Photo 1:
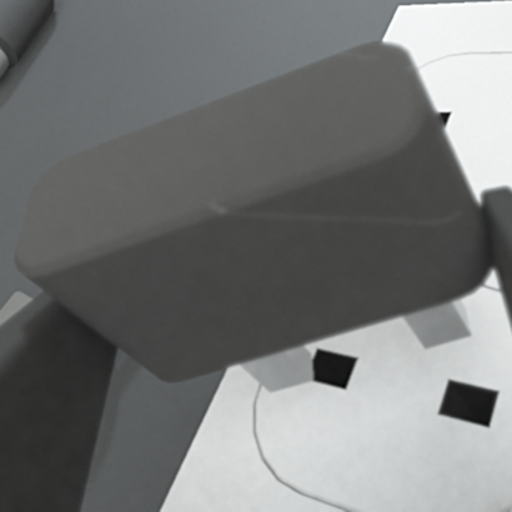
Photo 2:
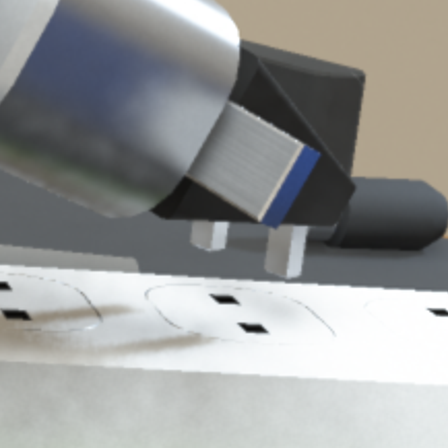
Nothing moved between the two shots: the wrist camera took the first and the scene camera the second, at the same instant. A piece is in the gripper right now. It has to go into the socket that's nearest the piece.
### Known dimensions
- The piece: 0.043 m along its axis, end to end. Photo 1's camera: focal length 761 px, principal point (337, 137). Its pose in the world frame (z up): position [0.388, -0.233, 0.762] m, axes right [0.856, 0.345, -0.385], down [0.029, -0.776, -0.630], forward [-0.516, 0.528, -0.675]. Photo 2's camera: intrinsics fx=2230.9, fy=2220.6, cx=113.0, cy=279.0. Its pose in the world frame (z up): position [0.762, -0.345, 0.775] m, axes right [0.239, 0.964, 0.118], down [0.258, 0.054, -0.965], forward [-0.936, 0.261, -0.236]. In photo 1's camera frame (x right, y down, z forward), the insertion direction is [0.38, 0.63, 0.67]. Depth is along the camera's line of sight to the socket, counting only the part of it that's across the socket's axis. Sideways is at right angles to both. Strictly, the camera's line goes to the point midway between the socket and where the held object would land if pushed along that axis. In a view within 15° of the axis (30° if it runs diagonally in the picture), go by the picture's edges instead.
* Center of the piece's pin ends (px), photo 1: (367, 353)
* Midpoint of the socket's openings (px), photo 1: (396, 384)
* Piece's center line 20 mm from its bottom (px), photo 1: (305, 276)
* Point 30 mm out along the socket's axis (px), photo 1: (310, 278)
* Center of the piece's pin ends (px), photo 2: (243, 261)
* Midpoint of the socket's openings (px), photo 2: (238, 313)
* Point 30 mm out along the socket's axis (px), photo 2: (258, 171)
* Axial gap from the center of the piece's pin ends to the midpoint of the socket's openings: 11.2 mm
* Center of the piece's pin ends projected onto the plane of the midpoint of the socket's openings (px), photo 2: (236, 313)
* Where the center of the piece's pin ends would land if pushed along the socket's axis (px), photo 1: (396, 387)
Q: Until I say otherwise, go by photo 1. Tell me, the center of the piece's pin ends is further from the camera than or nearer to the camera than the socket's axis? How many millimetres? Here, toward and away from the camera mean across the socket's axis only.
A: 0.4 mm nearer
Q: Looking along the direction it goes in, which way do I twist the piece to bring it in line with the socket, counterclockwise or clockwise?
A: Twist it 29° clockwise.
